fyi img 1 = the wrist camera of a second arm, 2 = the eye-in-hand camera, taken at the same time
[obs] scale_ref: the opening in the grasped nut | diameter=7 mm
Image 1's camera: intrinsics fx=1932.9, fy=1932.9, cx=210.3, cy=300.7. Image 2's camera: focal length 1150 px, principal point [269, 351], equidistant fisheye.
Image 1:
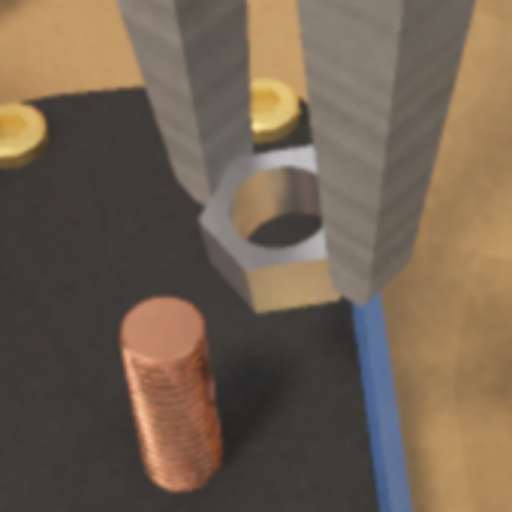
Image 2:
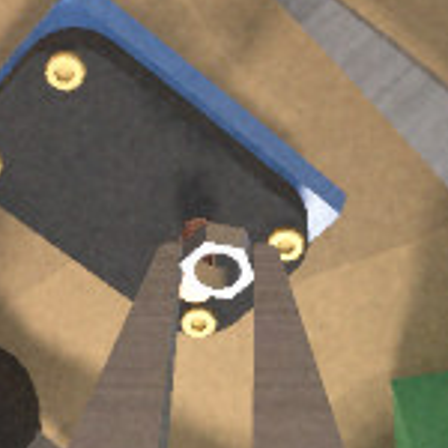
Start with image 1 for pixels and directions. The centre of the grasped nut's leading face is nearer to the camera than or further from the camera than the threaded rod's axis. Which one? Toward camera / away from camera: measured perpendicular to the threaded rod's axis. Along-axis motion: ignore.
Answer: further
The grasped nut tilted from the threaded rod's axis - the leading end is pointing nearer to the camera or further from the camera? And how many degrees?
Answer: further, 3°
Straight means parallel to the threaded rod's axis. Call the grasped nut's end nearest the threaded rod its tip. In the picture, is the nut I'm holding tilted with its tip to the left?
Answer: No
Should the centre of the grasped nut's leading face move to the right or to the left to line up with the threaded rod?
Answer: left
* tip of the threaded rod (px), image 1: [161, 328]
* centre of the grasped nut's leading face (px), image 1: [291, 252]
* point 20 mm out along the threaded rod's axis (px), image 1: [128, 125]
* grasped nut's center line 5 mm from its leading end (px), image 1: [281, 207]
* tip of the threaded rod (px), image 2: [195, 288]
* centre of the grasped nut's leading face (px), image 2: [219, 249]
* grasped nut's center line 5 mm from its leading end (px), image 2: [217, 270]
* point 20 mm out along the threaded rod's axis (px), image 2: [188, 369]
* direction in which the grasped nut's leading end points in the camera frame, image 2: [0.02, -0.69, 0.73]
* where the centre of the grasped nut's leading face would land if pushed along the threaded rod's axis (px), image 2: [220, 238]
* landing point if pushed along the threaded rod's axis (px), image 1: [293, 279]
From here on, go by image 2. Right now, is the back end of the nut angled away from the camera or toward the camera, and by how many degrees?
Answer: Away from the camera, 6 degrees
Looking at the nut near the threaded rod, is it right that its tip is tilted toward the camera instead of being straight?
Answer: Yes
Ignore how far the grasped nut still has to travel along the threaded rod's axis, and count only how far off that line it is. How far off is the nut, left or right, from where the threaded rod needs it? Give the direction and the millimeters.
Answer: 3.3 mm right
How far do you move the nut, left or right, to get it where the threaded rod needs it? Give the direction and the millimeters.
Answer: 3.3 mm left
